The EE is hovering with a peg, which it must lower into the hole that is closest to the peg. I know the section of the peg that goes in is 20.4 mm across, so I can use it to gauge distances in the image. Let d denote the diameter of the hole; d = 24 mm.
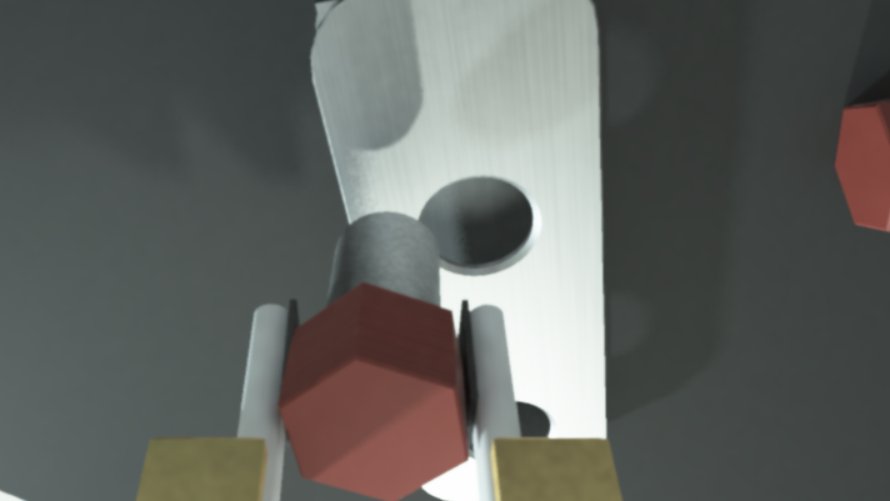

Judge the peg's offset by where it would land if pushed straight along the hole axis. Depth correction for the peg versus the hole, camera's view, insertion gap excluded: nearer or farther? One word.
farther
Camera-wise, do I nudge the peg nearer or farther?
farther
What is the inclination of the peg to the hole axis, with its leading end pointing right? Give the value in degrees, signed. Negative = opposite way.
2
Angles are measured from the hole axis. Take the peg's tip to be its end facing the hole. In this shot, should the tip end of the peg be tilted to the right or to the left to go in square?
It should be tilted to the left.
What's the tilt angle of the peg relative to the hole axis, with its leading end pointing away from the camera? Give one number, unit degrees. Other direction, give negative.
6
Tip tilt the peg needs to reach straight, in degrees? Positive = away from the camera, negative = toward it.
-6°
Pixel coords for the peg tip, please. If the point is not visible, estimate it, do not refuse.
[387, 251]
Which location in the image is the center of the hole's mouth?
[478, 228]
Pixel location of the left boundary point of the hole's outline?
[423, 233]
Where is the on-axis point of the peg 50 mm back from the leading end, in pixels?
[375, 427]
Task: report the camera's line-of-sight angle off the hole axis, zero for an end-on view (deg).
36°
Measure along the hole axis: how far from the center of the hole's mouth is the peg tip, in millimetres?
14.2 mm
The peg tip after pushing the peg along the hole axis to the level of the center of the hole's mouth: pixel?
[387, 211]
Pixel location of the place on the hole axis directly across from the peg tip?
[485, 269]
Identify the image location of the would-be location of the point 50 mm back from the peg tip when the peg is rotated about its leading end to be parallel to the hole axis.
[390, 450]
